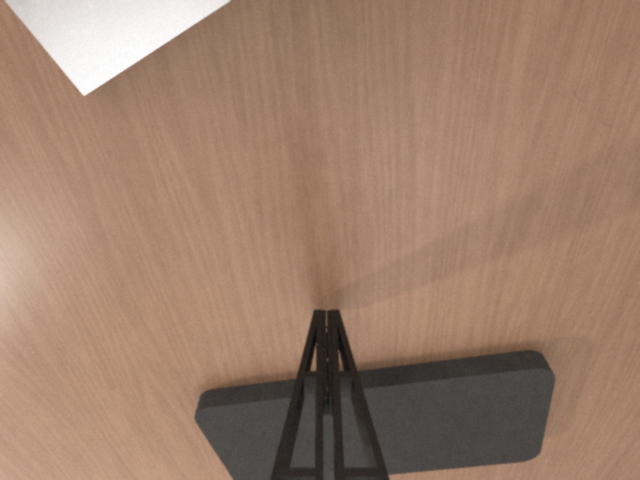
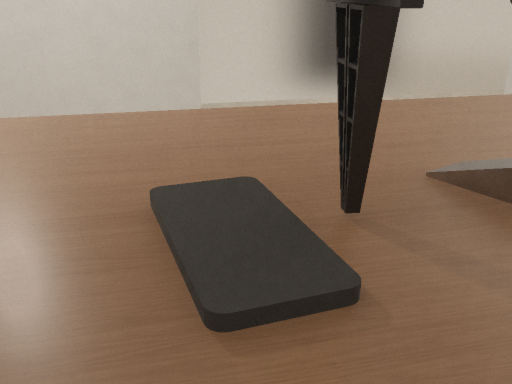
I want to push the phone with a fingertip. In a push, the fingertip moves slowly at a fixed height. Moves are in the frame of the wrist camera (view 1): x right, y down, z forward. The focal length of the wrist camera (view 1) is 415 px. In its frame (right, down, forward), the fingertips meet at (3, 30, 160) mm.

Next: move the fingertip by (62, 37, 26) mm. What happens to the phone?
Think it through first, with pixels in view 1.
The push goes from (326, 318) to (465, 389).
In view 1, it goes mostly right.
The center of mass is at (373, 427).
The push's line passes above the center of mass.
Pushing right, above the center of mass, turns it clockwise.
Answer: It slides, and turns clockwise by about 15° (seen from above).
